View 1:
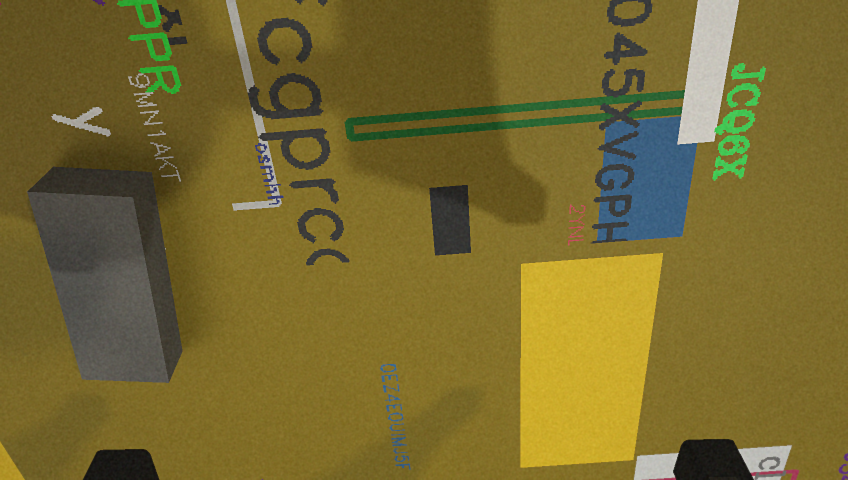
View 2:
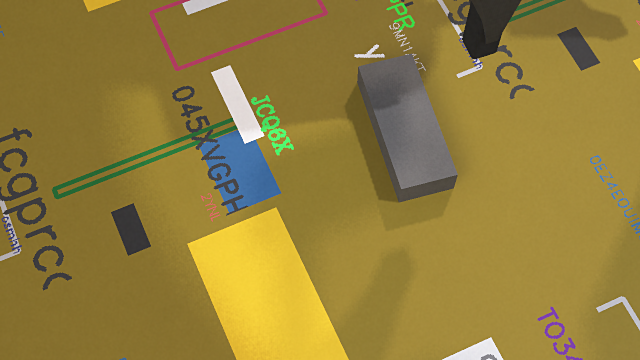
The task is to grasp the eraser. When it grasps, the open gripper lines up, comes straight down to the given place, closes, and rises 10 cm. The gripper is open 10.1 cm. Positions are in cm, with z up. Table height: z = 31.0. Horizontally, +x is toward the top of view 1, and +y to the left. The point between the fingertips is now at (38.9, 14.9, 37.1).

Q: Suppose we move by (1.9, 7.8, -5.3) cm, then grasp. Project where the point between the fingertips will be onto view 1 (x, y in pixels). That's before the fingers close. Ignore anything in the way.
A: (96, 238)

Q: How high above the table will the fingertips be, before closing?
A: 0.9 cm

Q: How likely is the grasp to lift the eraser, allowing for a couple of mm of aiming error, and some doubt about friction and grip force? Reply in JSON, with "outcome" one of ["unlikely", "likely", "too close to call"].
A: {"outcome": "likely"}

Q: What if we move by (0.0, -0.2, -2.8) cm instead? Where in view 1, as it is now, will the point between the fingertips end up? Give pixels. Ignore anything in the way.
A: (425, 361)
